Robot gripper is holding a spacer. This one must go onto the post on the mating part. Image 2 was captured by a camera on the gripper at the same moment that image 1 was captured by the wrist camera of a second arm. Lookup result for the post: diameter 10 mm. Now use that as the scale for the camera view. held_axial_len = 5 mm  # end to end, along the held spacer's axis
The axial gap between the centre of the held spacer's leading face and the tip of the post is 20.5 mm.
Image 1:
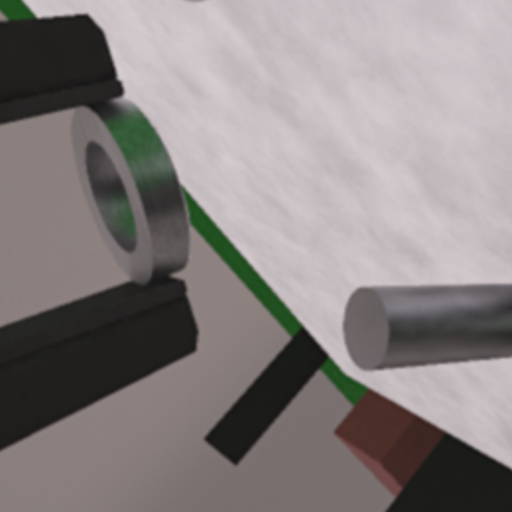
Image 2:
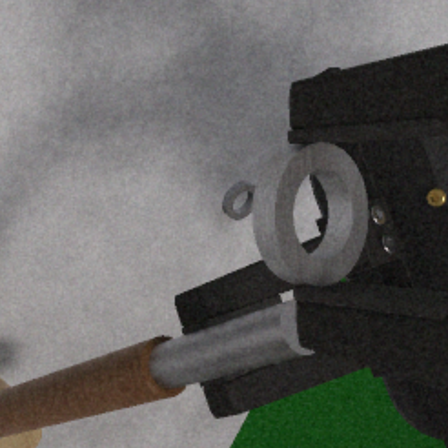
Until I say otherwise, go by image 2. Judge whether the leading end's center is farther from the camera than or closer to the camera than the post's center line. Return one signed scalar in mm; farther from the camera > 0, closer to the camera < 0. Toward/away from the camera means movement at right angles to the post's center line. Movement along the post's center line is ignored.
-13.3
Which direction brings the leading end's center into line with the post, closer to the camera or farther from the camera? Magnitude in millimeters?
13.3 mm farther
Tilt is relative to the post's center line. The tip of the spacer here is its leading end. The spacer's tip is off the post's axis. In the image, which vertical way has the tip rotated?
Up
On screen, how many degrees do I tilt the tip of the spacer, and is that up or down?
19°, down
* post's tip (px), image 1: (364, 328)
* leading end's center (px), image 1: (149, 186)
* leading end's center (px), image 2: (299, 213)
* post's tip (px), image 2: (301, 326)
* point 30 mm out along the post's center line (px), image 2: (444, 285)
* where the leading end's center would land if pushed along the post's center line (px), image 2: (214, 251)
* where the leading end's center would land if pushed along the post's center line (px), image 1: (307, 194)
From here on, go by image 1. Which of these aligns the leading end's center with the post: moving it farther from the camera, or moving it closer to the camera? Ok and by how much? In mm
14.0 mm closer
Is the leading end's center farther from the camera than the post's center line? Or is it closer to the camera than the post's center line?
farther
